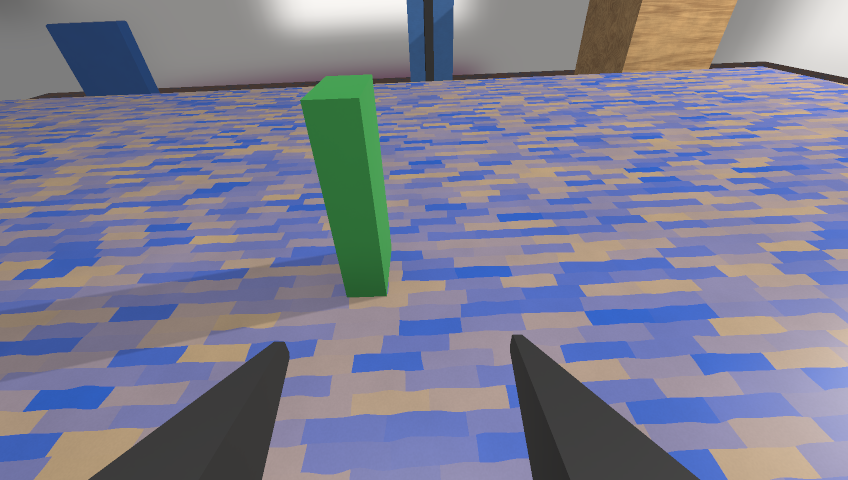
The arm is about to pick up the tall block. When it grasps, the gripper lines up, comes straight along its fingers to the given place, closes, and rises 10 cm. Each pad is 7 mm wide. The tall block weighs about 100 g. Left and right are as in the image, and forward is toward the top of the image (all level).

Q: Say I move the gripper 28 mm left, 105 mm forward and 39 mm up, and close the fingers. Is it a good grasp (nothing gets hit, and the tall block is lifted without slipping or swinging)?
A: Yes.

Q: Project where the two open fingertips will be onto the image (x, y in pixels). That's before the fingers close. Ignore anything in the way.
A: [277, 116] and [417, 111]

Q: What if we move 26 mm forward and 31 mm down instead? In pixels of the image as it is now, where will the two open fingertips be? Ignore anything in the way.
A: [326, 340] and [489, 336]

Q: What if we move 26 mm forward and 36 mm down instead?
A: [329, 346] and [488, 342]
